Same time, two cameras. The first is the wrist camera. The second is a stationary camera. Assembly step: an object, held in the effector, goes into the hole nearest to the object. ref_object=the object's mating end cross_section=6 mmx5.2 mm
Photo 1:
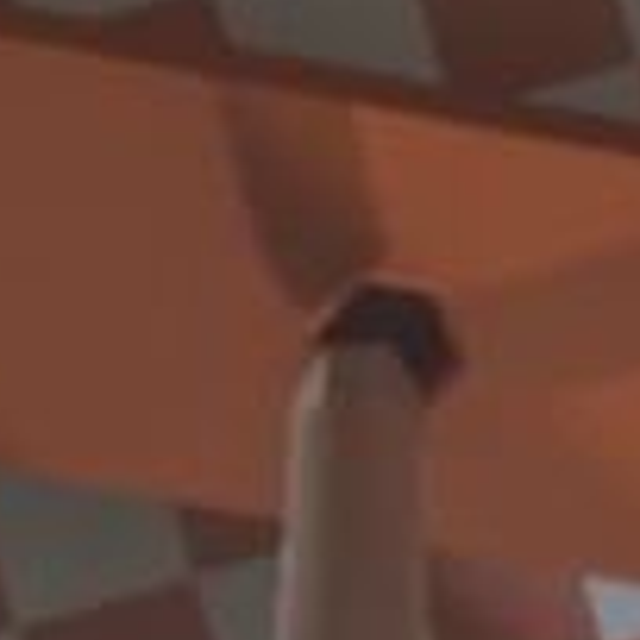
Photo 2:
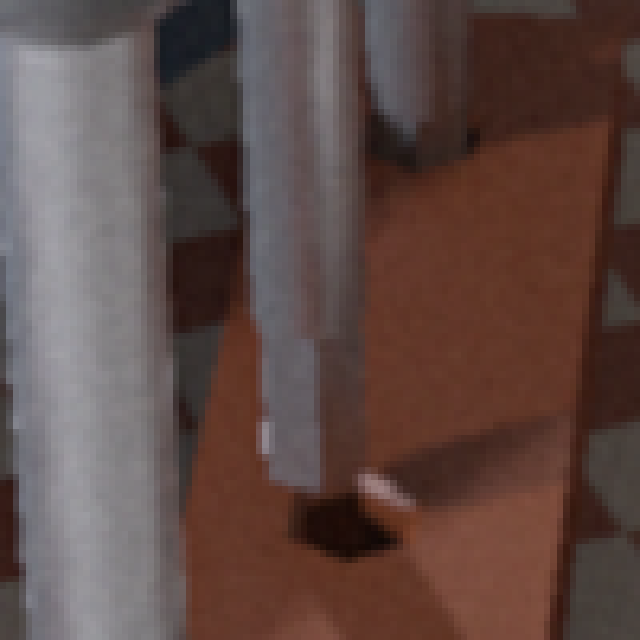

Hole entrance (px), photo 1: (386, 348)
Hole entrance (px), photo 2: (354, 516)
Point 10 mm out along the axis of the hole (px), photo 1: (385, 402)
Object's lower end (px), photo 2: (317, 464)
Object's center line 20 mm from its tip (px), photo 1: (356, 517)
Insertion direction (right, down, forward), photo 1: [0.00, -0.37, 0.93]
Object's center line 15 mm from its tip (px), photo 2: (307, 225)
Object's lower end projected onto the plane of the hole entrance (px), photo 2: (319, 505)
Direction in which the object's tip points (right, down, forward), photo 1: [0.00, -0.37, 0.93]
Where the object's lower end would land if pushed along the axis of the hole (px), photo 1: (359, 385)
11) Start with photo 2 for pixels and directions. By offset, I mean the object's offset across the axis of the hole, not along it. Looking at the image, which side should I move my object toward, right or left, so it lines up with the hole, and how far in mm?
Right, 2 mm
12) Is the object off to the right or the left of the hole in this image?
The left
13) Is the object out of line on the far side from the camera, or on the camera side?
On the far side from the camera, 1 mm.
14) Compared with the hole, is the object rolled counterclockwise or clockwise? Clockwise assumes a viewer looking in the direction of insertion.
Counterclockwise
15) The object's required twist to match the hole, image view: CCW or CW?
CW
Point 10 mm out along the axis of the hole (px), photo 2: (348, 360)
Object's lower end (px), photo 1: (359, 399)
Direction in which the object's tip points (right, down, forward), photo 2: [0.04, 0.88, 0.46]
